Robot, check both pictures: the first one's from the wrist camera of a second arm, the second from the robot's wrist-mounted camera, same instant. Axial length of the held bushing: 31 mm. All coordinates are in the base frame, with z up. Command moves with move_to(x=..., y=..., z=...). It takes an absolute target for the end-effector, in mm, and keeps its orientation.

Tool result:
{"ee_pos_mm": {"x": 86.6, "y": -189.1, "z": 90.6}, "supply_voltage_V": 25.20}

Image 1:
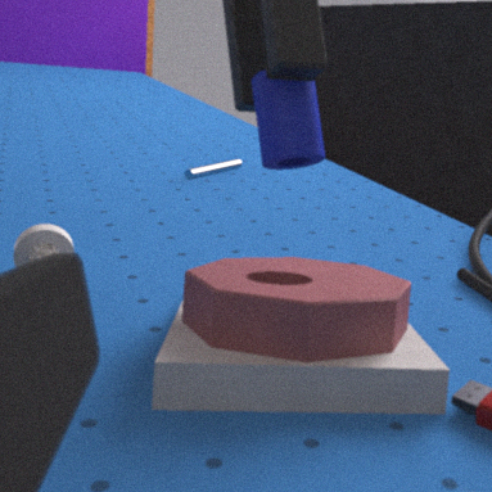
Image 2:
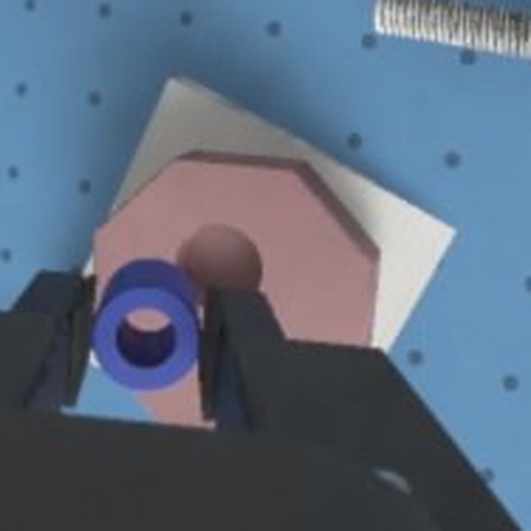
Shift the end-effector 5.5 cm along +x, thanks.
move_to(x=141.6, y=-189.1, z=90.6)
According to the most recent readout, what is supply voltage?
25.20 V
